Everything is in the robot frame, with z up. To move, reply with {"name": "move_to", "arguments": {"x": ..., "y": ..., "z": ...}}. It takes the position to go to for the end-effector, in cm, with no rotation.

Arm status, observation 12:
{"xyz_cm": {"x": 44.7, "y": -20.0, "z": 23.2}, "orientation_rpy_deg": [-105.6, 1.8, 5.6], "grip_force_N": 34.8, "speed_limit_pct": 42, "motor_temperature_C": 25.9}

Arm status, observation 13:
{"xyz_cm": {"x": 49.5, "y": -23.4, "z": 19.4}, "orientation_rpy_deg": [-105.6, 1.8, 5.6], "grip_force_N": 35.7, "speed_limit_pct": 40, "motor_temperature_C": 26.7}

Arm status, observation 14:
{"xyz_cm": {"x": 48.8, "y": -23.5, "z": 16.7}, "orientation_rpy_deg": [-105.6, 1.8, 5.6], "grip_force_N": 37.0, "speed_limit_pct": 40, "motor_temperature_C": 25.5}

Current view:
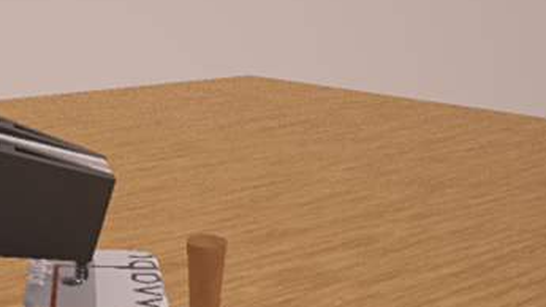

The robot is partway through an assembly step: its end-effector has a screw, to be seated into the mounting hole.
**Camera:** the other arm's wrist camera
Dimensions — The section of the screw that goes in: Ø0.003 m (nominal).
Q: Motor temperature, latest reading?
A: 25.5 C

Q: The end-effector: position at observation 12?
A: {"x": 44.7, "y": -20.0, "z": 23.2}

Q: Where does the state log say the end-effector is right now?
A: {"x": 48.8, "y": -23.5, "z": 16.7}
